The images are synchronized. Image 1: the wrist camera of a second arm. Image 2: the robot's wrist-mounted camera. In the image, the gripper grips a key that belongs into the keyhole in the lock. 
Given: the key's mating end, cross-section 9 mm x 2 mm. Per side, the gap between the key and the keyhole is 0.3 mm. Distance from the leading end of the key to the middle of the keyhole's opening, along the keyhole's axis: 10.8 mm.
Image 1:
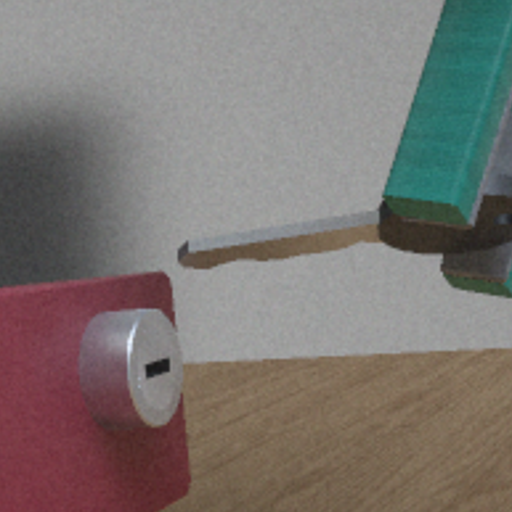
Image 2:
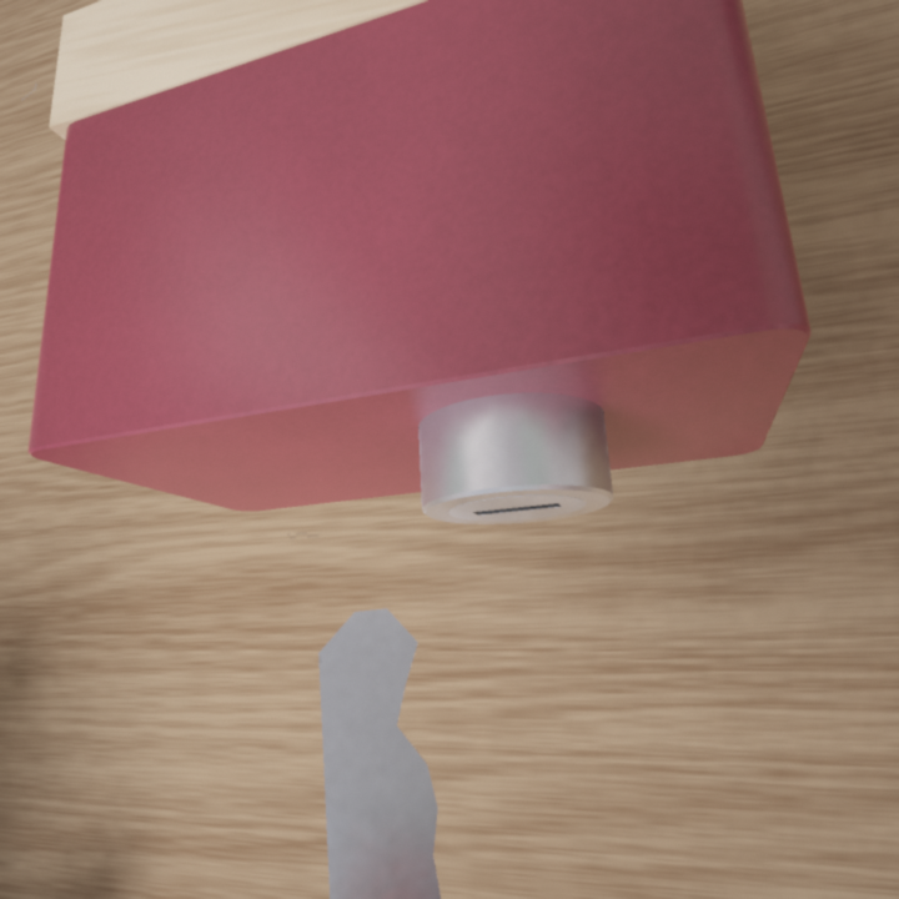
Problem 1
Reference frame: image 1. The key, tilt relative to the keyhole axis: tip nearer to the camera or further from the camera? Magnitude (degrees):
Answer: Nearer, 4 degrees
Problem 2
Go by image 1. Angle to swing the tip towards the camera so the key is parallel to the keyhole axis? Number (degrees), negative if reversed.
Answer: -4
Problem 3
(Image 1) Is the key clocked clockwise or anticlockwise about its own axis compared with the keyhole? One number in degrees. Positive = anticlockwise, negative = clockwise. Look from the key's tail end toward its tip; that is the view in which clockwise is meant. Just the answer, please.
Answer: -22
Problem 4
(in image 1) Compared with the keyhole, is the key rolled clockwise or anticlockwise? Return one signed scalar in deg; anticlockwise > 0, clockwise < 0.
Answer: -22
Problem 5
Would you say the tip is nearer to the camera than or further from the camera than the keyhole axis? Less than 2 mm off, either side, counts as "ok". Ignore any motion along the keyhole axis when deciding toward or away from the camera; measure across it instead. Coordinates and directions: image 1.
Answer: Nearer
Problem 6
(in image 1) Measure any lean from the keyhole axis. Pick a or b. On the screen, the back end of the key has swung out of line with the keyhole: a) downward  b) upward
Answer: b
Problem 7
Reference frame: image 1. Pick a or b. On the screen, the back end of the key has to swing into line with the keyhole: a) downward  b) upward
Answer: a
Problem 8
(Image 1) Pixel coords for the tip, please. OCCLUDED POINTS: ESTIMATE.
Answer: (180, 258)
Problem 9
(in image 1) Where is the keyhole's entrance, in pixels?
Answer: (157, 368)
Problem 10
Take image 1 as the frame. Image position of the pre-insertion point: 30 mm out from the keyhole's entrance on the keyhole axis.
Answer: (326, 359)
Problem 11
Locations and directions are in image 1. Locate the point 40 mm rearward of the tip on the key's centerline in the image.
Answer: (445, 218)
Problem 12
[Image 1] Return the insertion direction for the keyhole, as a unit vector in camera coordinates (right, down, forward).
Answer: [-0.86, 0.01, 0.51]
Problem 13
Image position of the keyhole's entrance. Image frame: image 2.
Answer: (516, 509)
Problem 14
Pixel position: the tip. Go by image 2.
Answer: (371, 611)
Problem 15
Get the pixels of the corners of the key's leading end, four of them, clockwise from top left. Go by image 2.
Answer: (354, 611), (386, 608), (387, 611), (356, 614)
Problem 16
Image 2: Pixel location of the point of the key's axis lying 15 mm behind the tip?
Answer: (385, 807)
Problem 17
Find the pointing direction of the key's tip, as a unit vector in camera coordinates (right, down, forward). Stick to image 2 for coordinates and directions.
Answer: [-0.11, -0.94, 0.33]
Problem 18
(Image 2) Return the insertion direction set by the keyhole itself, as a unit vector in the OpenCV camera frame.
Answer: [-0.05, -0.96, 0.27]
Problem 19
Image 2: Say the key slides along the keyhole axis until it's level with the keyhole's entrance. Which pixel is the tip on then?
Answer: (369, 487)
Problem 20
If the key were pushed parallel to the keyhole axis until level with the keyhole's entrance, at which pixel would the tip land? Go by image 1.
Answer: (120, 265)
